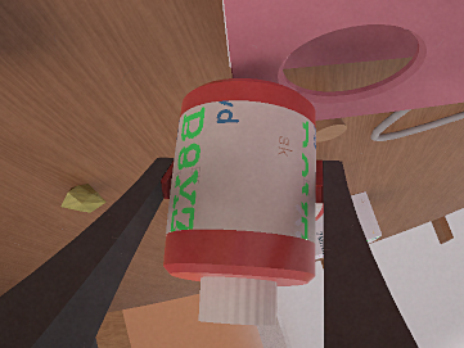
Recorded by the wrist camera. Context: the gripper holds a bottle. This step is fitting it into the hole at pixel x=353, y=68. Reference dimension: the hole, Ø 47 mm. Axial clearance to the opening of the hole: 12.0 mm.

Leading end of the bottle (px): (249, 107)
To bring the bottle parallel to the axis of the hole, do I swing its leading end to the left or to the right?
Left
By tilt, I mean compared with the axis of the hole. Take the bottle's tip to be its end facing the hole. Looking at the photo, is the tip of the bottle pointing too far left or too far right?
It's pointing too far right.
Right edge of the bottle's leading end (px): (309, 106)
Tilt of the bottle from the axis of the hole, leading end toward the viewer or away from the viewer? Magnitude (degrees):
Away, 1.1°
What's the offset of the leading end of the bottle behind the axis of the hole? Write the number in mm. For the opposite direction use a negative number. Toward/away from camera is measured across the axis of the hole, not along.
-8.5
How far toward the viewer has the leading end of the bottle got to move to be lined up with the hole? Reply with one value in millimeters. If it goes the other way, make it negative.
-8.5
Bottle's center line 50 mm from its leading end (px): (239, 271)
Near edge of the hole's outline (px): (354, 30)
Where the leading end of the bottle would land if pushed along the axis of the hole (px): (245, 73)
